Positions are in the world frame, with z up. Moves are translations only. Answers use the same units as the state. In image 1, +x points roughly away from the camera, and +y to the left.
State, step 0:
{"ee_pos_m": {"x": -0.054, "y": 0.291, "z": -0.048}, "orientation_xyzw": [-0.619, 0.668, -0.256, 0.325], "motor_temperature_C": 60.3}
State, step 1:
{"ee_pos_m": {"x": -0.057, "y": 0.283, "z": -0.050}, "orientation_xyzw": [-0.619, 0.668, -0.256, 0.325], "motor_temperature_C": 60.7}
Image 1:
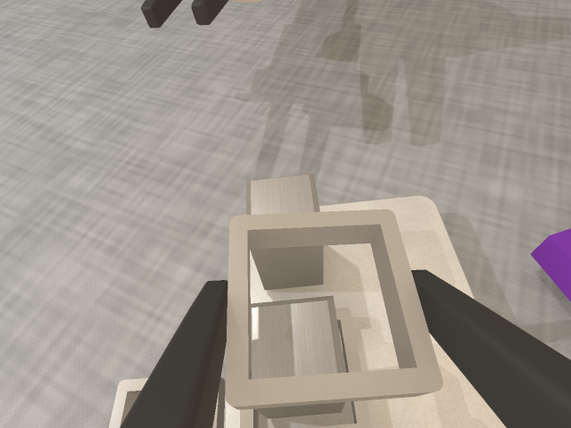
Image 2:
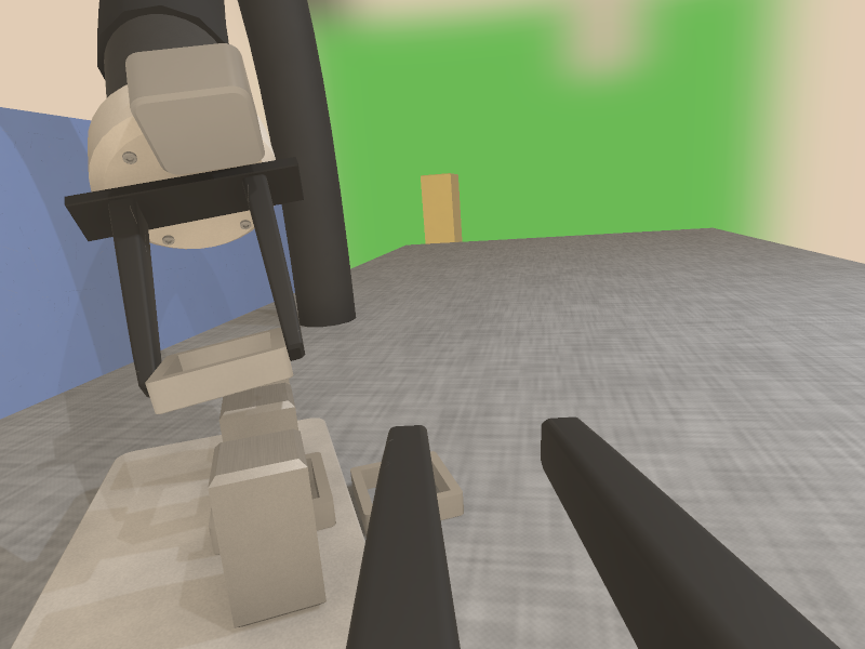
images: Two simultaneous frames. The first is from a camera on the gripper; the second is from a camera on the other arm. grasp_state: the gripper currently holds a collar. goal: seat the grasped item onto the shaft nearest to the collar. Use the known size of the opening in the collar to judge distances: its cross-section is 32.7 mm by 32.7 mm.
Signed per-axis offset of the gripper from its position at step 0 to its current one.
{"x": -0.003, "y": -0.008, "z": -0.002}

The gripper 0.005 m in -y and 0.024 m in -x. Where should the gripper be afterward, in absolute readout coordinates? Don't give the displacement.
{"x": -0.081, "y": 0.278, "z": -0.050}
